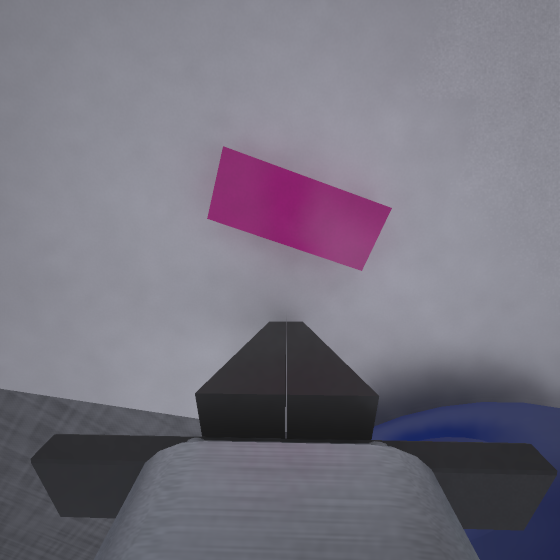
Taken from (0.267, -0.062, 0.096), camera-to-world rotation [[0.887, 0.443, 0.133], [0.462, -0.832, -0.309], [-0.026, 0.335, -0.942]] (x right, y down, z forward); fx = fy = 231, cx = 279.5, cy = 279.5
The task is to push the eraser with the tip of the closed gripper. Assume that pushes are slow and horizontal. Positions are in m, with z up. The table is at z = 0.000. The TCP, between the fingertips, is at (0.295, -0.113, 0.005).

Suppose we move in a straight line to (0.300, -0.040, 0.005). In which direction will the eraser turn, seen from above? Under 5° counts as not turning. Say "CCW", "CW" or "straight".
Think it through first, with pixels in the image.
The push goes from (286, 331) to (392, 185).
In the image, it goes mostly up.
The center of mass is at (297, 212).
The push's line passes right of the center of mass.
Pushing up, right of the center of mass, turns it counterclockwise.
Answer: CCW

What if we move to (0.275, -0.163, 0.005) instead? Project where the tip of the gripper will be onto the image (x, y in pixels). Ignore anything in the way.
(207, 390)
